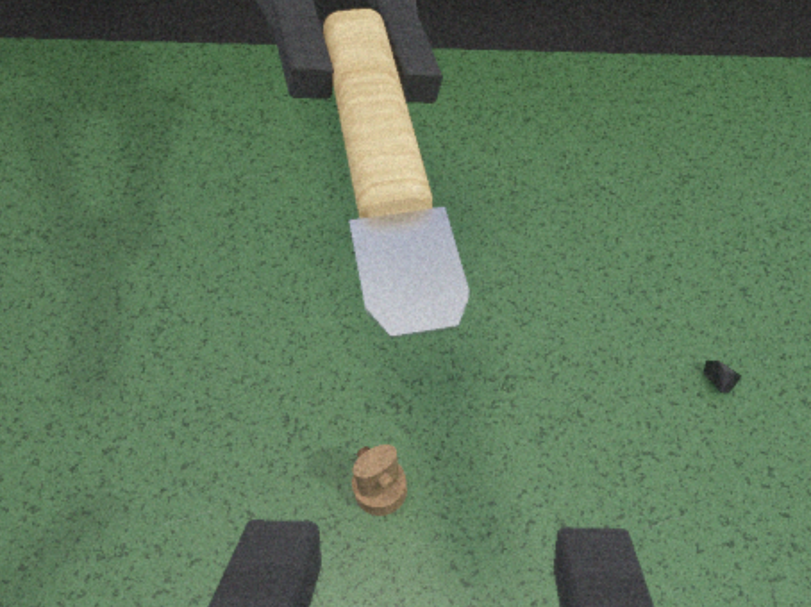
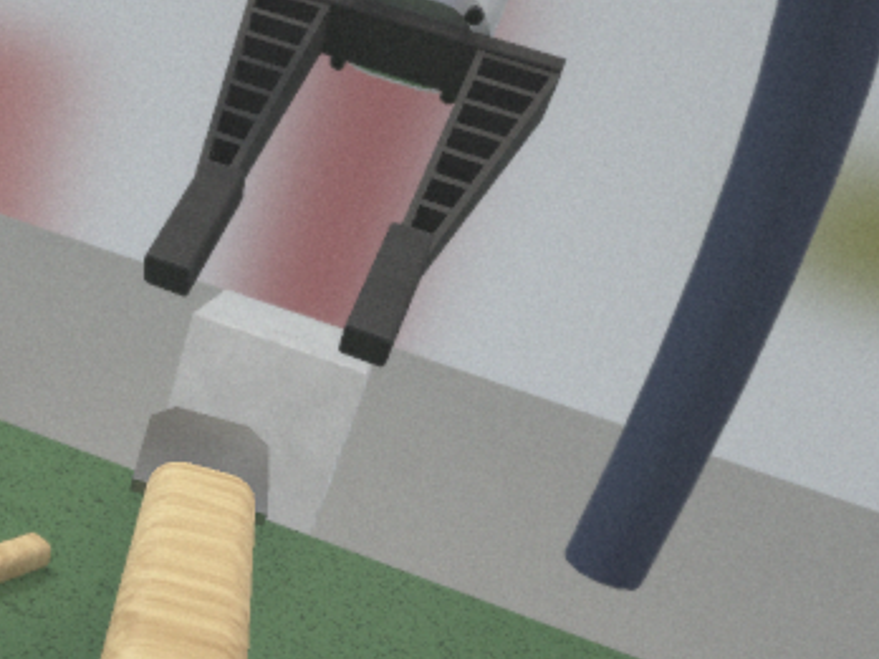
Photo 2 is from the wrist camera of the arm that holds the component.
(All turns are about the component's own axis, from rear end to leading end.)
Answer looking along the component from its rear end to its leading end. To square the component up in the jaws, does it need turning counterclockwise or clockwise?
counterclockwise
